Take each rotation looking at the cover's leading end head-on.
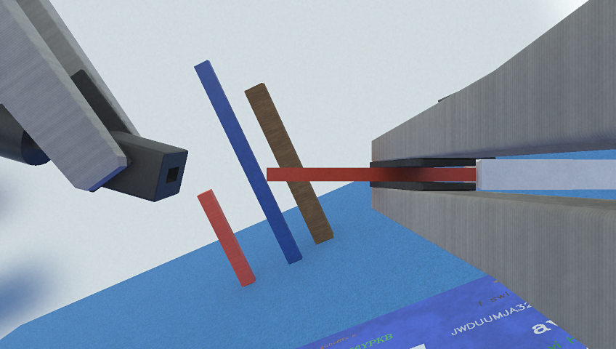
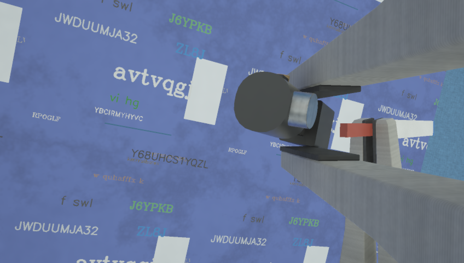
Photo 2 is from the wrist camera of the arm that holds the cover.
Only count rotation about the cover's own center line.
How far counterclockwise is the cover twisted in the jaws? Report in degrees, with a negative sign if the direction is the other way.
8.2
